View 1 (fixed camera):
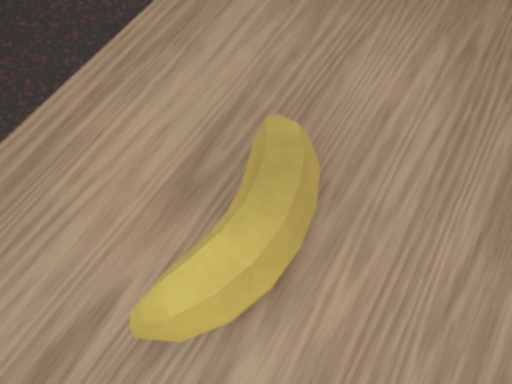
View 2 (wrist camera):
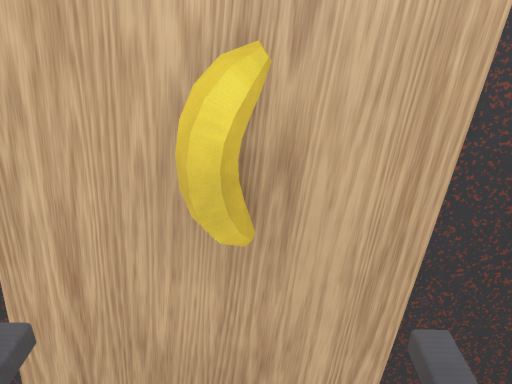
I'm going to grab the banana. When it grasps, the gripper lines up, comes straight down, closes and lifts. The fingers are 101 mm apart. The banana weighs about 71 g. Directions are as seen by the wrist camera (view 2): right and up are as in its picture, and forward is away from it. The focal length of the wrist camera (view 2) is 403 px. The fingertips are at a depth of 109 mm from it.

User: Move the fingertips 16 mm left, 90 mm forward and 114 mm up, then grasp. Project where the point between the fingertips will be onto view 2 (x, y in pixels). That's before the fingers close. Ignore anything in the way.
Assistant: [204, 39]

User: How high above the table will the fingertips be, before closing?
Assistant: 12 mm

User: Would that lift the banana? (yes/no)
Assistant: no

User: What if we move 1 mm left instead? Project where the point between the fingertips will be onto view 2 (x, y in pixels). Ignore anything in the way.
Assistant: [218, 335]
